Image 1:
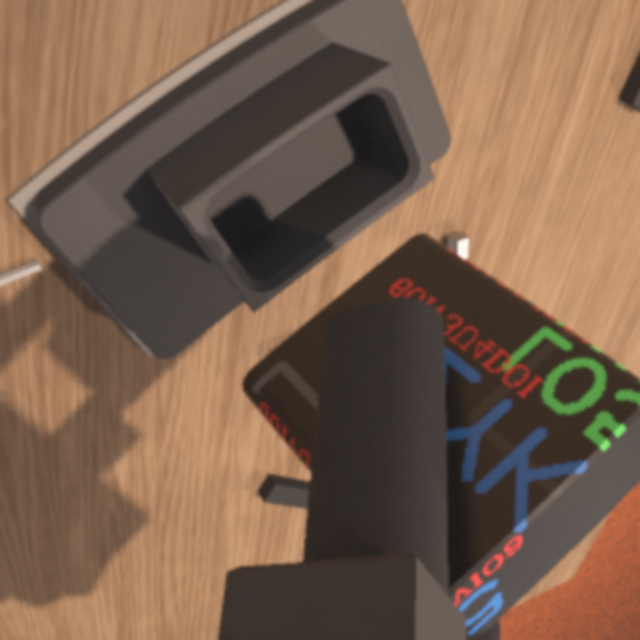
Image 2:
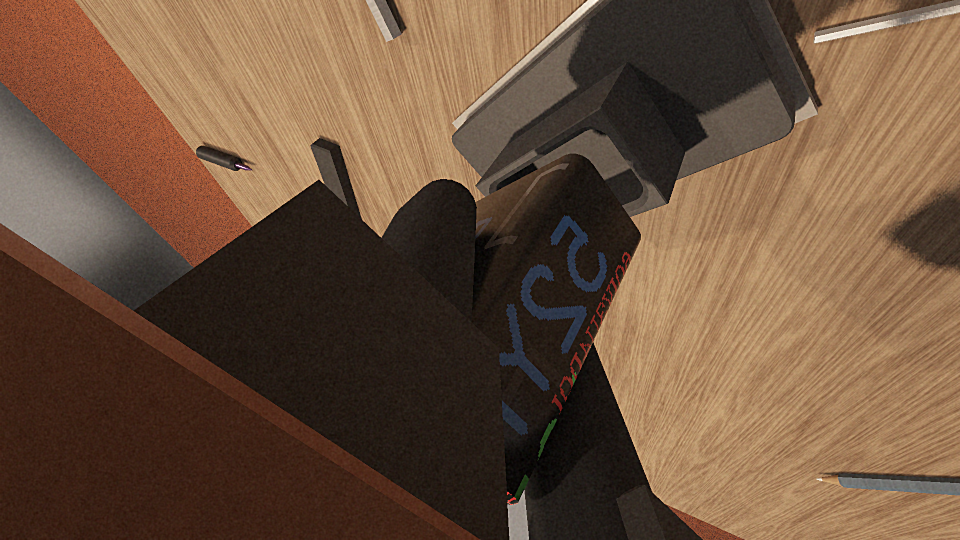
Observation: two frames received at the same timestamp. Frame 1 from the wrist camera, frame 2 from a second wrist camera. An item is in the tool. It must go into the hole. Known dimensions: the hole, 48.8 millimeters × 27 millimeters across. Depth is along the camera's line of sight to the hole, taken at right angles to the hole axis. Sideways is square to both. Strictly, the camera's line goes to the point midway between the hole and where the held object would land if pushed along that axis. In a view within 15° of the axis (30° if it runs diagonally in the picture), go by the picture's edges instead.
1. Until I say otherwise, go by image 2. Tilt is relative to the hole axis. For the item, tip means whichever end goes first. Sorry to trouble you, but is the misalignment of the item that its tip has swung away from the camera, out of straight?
No

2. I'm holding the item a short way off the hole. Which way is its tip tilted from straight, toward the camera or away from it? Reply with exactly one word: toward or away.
toward

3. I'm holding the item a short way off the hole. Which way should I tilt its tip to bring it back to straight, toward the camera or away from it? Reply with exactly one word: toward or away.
away

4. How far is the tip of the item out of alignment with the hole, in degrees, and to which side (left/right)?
3 degrees, right

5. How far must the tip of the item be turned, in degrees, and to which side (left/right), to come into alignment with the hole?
3 degrees, left

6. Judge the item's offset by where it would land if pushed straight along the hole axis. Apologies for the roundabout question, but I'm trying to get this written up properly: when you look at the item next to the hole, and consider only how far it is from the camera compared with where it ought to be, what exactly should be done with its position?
Move it farther from the camera
